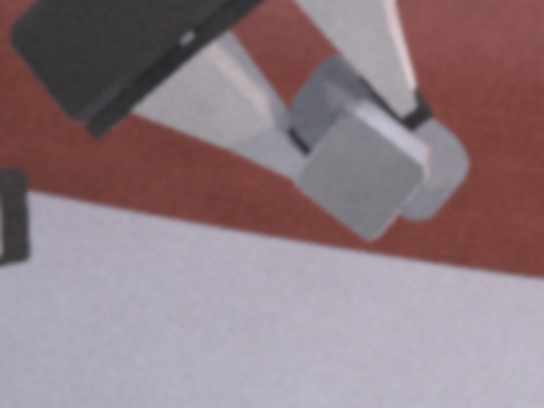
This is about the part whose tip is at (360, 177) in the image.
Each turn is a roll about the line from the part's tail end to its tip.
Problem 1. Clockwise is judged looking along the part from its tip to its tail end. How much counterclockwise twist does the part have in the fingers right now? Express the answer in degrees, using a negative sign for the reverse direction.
14

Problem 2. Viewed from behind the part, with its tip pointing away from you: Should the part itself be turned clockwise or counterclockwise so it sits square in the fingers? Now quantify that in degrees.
counterclockwise, 14 degrees

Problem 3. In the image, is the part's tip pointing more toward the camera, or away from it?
toward

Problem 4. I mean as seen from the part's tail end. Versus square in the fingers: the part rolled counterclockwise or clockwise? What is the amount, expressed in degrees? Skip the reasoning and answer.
clockwise, 14 degrees

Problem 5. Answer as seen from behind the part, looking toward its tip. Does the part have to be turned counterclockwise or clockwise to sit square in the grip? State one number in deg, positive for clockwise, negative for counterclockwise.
-14
